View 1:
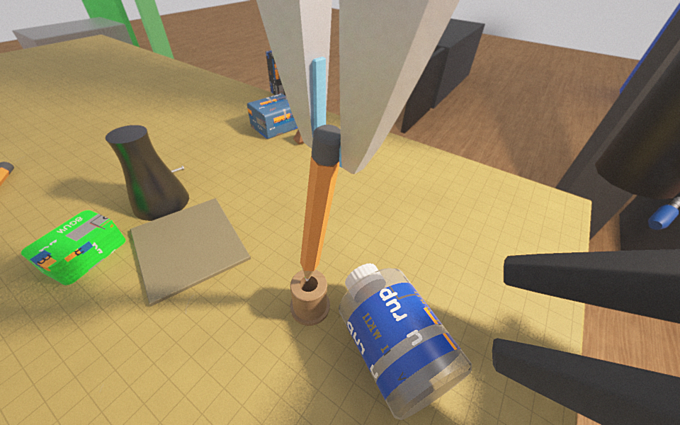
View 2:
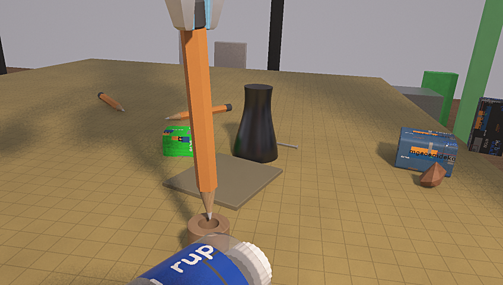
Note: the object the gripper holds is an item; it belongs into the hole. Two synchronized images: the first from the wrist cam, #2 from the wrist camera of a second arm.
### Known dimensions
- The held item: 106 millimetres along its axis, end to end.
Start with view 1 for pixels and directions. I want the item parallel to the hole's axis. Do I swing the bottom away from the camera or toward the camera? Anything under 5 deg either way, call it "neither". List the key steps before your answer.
If it were straight, the item would be seen about 33° from end-on
It's seen about 26° from end-on
Its rear end leans 33 - 26 = 7° toward the camera, so its bottom points away from the camera
Final answer: toward

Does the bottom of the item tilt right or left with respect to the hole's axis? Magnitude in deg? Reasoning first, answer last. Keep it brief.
Bottom at (306, 280)
50 mm back along its center line: (314, 232)
If it were straight, that would be at (302, 221)
The difference has a component of 10.8 px right
At about 2.14 px/mm, that's 10.8 / 2.14 = 5.0 mm
Its rear end leans asin(5.0 / 50) = 6° that way, so its bottom points left
Final answer: left, 6 deg

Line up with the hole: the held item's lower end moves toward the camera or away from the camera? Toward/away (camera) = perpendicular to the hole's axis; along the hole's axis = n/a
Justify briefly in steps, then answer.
View 1: bottom at (306, 280), hole at (308, 283)
View 2: bottom at (209, 218), hole at (208, 223)
Let g be the gap along the axis, d the offset away from view 1's camera, and s the offset to the right in view 1
s ≈ -0.9 mm
In view 1 it looks 2.0 mm out along the axis: 0.53 g + 0.85 d = 2.0
In view 2 it looks 2.2 mm out along the axis: 0.84 g + 0.25 d - 0.48 s = 2.2
Solving: g = 1.7 mm, d = 1.3 mm
Final answer: toward

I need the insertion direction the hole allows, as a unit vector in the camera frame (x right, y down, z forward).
[-0.03, 0.73, 0.69]

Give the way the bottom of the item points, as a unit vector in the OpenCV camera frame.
[-0.15, 0.63, 0.76]

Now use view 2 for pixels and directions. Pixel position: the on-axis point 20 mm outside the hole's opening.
(208, 188)

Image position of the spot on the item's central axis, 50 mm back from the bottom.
(202, 132)

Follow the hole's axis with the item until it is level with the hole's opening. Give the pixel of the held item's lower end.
(209, 221)

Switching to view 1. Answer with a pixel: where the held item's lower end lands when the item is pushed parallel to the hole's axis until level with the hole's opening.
(307, 282)

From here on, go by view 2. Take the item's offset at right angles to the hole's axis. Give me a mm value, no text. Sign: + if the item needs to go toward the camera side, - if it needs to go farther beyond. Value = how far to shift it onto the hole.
1.3
